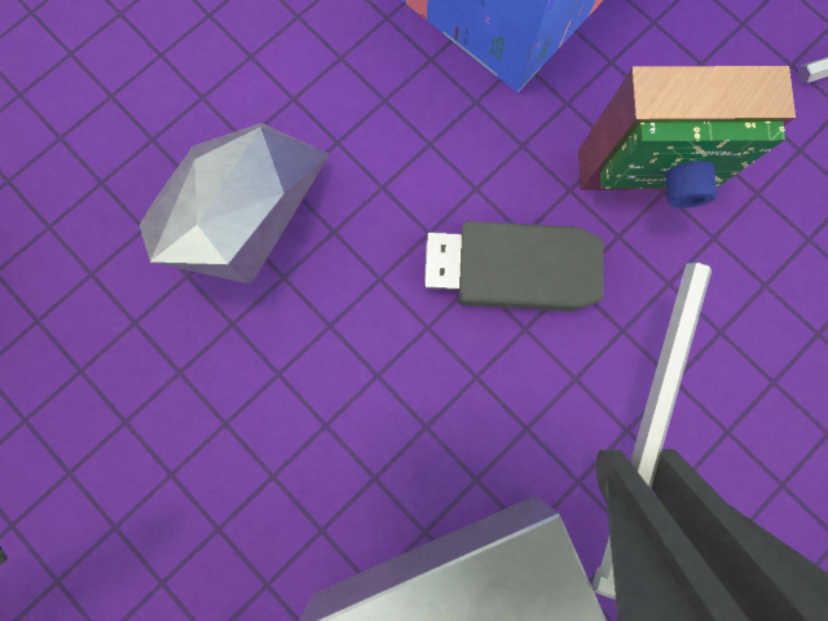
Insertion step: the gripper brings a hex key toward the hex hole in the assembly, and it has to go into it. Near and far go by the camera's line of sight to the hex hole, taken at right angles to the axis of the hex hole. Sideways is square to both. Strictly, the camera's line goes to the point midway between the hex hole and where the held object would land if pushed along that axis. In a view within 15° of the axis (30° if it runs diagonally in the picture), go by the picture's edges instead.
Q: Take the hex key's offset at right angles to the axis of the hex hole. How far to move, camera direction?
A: 7 mm away from the camera.
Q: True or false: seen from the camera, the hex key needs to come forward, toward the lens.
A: False
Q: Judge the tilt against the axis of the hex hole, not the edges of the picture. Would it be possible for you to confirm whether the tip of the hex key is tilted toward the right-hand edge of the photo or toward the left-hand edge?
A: It is tilted toward the right-hand edge.
